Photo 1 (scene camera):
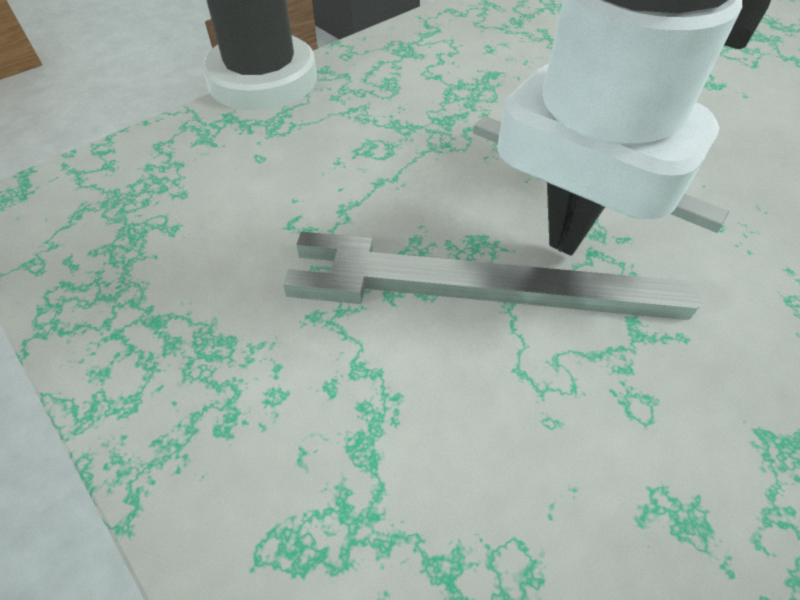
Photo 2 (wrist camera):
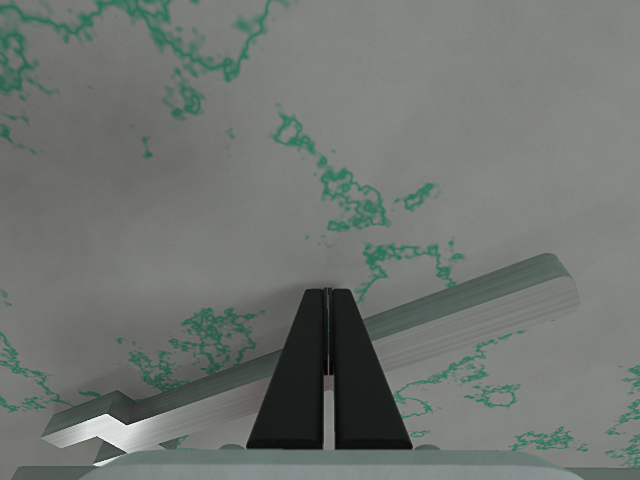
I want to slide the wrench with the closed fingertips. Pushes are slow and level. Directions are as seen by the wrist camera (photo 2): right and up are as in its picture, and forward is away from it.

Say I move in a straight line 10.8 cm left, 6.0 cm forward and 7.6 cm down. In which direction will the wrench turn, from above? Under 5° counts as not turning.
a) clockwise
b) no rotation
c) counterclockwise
c

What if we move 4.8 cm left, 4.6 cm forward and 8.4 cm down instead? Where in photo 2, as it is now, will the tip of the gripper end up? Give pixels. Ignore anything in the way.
[217, 468]

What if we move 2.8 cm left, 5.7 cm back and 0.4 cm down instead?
[182, 357]

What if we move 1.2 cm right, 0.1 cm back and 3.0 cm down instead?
[363, 384]
